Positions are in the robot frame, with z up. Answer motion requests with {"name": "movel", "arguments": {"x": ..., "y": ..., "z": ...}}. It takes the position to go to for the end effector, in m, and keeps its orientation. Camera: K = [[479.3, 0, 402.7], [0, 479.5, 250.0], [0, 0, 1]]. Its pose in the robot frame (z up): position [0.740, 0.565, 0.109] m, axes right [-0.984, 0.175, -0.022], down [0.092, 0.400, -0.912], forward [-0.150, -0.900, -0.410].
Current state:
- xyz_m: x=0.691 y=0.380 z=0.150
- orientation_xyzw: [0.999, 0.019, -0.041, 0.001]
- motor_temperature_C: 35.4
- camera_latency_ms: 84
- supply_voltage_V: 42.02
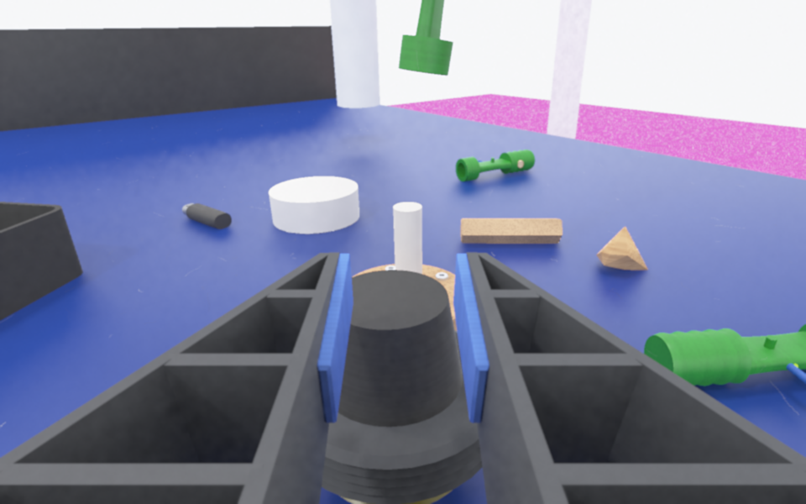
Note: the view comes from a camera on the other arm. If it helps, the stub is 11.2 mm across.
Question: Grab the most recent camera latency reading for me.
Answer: 84 ms
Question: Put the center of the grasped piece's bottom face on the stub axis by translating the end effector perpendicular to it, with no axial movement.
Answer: {"name": "movel", "arguments": {"x": 0.699, "y": 0.387, "z": 0.150}}
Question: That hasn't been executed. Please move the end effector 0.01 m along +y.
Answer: {"name": "movel", "arguments": {"x": 0.691, "y": 0.390, "z": 0.150}}
